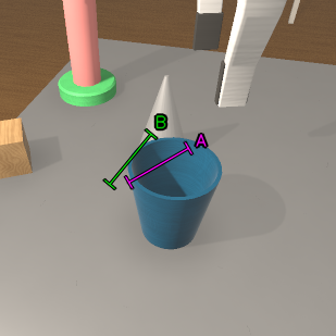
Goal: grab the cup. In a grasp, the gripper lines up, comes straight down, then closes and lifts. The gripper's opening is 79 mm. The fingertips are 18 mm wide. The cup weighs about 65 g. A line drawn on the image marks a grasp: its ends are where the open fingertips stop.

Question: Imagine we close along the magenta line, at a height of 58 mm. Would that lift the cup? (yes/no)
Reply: no
